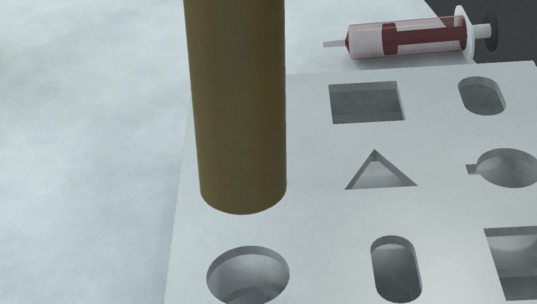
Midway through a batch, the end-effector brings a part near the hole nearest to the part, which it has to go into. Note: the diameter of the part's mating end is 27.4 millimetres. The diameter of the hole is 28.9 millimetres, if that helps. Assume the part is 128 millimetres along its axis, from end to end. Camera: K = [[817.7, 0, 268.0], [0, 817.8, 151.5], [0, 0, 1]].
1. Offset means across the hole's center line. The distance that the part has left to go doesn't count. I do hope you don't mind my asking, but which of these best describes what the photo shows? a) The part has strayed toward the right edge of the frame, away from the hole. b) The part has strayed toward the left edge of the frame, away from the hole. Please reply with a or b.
a
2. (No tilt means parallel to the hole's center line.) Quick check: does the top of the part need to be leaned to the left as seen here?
Yes.
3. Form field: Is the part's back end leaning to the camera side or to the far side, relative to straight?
The back end leans 1.9° to the far side.
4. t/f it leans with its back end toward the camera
false
